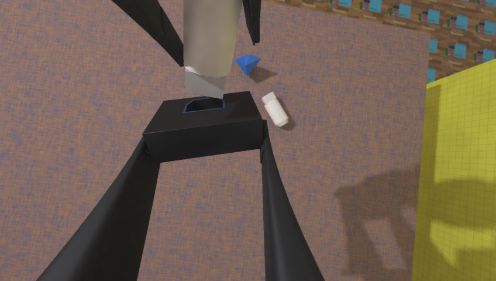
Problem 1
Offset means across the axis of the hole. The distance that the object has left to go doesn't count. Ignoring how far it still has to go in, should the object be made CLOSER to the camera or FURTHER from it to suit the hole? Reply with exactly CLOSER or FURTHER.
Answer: CLOSER
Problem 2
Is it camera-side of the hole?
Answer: No.
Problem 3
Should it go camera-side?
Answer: Yes.
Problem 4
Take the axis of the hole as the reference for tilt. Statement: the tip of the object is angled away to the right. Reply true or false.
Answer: false
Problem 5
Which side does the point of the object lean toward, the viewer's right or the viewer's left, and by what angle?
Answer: The viewer's left, 14°
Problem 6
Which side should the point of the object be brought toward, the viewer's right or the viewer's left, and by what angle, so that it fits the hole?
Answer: The viewer's right, 14°
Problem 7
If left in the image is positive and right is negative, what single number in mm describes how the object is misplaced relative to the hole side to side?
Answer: -2 mm
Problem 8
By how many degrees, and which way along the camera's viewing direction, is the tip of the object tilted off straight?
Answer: 16° away from the camera
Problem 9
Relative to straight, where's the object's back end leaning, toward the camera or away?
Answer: It's leaning toward the camera.
